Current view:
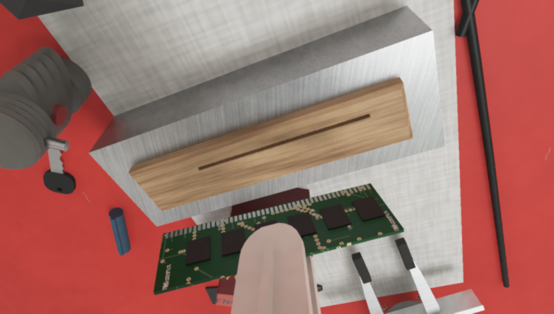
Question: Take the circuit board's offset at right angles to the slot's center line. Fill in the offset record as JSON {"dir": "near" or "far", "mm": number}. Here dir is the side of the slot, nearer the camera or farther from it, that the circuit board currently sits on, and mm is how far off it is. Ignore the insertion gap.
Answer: {"dir": "far", "mm": 7}
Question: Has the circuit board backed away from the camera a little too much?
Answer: Yes
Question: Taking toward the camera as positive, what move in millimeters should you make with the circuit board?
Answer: 7 mm
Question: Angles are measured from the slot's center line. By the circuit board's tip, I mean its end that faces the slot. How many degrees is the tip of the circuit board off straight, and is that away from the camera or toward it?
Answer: 9°, away from the camera
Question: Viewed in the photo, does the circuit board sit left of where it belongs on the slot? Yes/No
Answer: Yes
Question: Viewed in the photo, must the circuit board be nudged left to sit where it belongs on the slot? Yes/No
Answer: No
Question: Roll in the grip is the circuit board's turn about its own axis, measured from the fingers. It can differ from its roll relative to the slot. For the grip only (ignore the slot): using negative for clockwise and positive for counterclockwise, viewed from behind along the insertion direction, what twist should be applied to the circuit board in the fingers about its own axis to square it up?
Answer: 13°
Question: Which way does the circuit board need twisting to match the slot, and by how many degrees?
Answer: Counterclockwise, 13°
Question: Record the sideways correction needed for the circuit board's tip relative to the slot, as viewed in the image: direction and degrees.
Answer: Right, 10°
